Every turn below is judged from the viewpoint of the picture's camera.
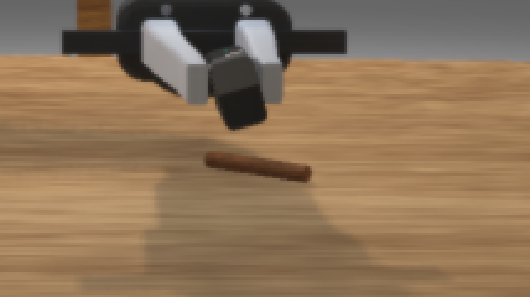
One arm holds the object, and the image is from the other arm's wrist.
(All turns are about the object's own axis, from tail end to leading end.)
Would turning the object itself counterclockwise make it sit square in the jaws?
no
